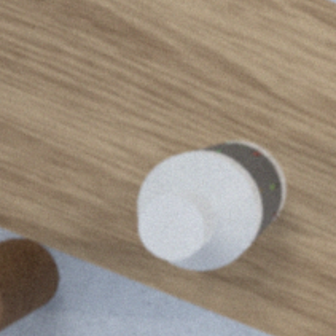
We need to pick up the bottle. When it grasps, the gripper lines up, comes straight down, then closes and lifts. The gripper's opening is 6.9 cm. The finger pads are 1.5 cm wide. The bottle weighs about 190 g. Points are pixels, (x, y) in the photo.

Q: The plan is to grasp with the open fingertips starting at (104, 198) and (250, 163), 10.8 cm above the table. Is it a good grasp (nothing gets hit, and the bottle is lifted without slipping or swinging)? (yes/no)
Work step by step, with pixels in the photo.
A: Way in: clear.
The fingers overlap it by 2.3 cm from their tips.
They meet a corner or a slope.
That's too steep for friction to hold.
Answer: no
